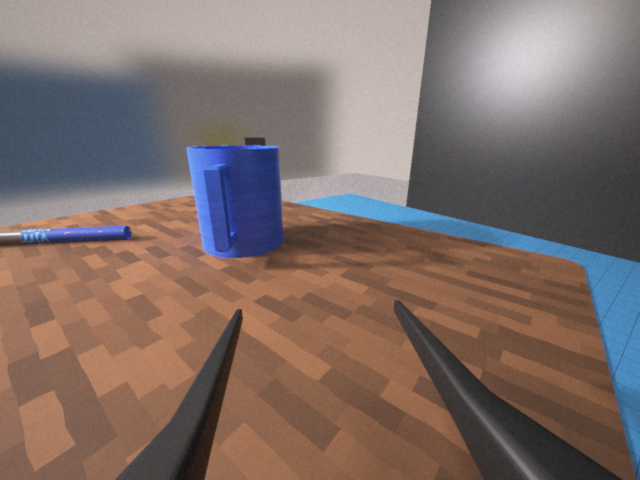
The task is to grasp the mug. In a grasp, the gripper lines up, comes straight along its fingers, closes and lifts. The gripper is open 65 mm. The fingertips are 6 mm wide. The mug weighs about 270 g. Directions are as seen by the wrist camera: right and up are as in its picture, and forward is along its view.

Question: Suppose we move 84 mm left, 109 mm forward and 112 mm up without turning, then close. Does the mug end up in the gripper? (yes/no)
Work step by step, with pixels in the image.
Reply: Open fingertips: (178, 141) and (258, 141)
Their height above the table: 107 mm
Way in: clear.
Between the pads: nothing. They close 15 mm to the side of it.
Answer: no
